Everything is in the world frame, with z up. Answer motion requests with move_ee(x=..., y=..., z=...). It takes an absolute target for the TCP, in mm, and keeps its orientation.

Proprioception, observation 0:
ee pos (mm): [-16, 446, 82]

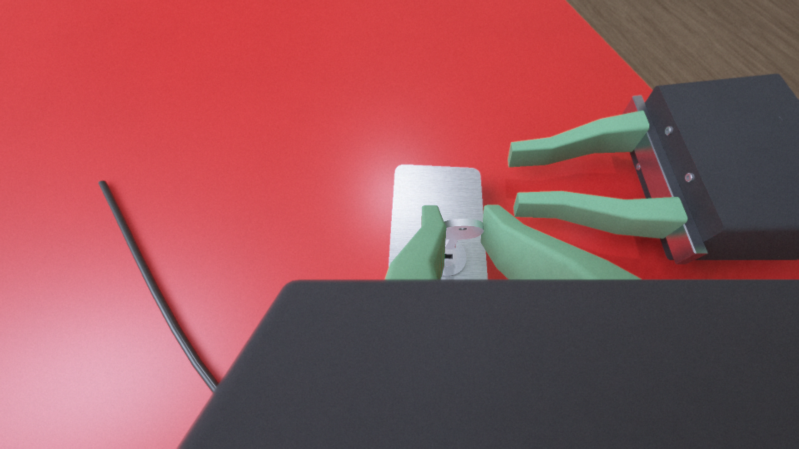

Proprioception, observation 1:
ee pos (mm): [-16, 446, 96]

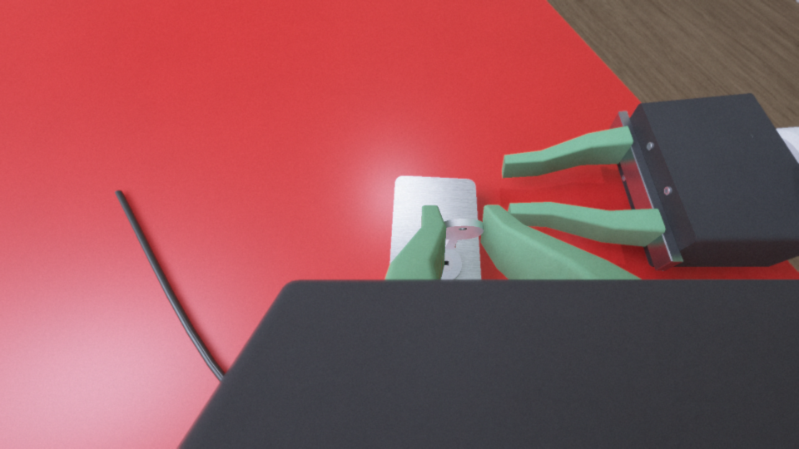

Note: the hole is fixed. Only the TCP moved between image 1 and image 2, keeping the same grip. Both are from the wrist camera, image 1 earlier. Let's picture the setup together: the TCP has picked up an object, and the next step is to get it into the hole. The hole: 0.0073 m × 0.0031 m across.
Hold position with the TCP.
move_ee(x=-16, y=446, z=96)
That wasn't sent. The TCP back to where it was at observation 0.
move_ee(x=-16, y=446, z=82)
